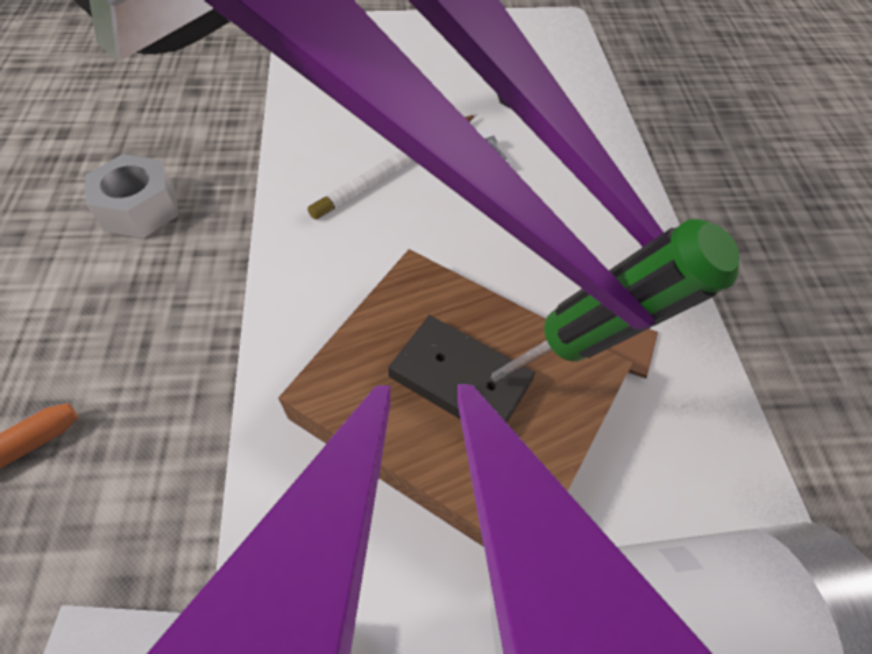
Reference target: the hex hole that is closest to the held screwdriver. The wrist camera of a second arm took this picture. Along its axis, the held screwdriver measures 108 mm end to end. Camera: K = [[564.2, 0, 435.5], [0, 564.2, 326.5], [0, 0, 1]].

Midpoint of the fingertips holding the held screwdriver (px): [664, 298]
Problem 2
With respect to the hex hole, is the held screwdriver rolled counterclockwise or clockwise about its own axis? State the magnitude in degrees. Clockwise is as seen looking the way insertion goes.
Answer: Unclear from this view: probably between 14 degrees clockwise and 22 degrees counterclockwise. I'd look again from closer, or from another side.
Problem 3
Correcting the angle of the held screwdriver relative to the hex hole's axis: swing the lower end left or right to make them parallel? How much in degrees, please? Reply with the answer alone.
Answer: 22 degrees right
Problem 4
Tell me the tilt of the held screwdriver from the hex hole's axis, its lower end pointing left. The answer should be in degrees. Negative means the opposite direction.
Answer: 22
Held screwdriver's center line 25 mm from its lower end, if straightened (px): [503, 343]
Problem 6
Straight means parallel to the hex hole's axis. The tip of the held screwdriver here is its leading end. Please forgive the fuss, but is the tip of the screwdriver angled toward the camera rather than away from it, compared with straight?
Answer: No
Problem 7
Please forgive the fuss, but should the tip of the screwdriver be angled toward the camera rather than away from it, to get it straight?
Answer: Yes
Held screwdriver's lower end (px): [495, 377]
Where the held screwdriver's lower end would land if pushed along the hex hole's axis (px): [493, 383]
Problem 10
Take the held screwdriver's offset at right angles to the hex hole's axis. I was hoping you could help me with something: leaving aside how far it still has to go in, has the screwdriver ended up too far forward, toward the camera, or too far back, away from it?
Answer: back
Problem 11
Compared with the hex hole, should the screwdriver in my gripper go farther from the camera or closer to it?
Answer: It should go closer to the camera.
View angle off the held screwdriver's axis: 32 degrees
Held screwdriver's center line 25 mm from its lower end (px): [528, 357]
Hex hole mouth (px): [491, 385]
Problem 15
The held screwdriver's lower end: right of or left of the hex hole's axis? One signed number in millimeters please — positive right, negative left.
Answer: 0.5
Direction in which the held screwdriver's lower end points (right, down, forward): [-0.37, 0.35, 0.86]
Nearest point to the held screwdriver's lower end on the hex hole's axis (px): [493, 379]
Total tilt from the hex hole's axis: 23 degrees
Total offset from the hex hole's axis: 1.4 mm
